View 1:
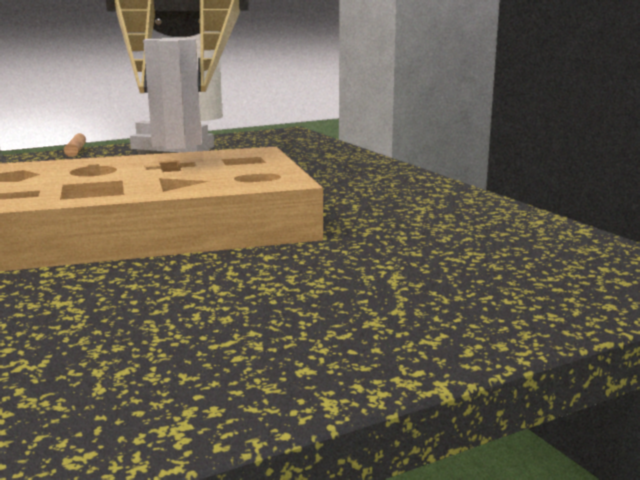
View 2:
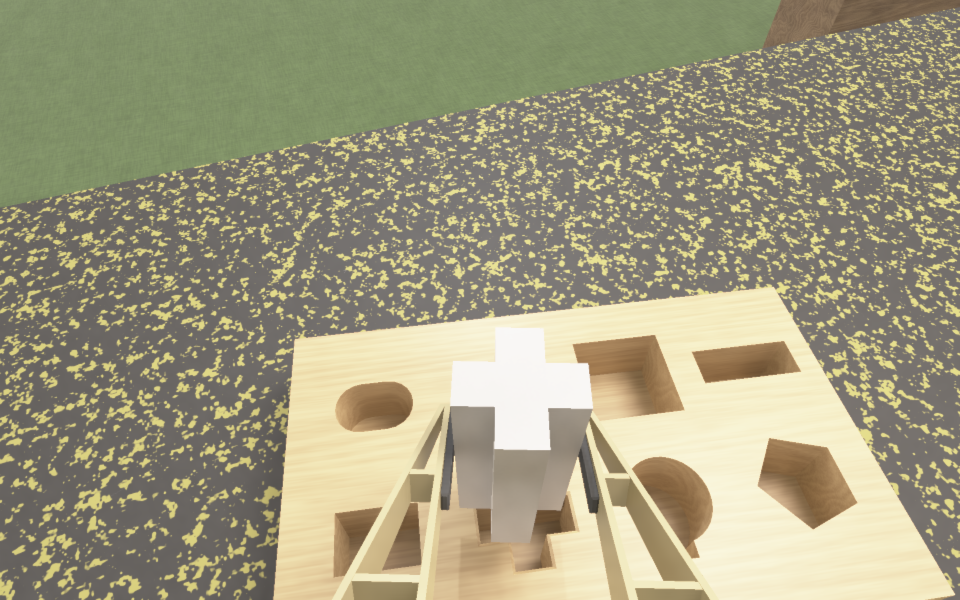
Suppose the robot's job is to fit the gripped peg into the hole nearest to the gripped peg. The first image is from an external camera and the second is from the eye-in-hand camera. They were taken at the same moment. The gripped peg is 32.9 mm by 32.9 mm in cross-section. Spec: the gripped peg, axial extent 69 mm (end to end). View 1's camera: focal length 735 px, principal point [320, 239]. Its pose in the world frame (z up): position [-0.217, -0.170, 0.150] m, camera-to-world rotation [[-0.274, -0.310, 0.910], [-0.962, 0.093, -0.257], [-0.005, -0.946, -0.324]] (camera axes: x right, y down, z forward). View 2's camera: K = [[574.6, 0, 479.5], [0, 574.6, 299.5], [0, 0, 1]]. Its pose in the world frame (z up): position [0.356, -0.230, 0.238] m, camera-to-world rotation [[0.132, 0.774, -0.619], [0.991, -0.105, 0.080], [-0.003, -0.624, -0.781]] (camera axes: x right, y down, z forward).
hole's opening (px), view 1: [170, 165]
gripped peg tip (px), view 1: [177, 143]
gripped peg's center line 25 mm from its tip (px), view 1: [174, 107]
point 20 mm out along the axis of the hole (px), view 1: [168, 137]
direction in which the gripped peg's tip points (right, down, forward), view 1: [0.00, 0.95, 0.32]
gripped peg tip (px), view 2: [509, 490]
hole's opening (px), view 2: [525, 517]
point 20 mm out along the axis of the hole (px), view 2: [529, 497]
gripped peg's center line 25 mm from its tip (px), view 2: [513, 459]
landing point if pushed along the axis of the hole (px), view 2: [508, 507]
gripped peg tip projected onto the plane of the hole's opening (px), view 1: [178, 166]
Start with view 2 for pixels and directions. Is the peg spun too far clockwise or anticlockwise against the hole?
clockwise
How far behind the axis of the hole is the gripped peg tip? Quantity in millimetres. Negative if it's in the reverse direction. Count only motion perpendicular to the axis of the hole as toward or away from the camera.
3
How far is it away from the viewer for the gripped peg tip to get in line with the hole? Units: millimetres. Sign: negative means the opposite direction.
-3
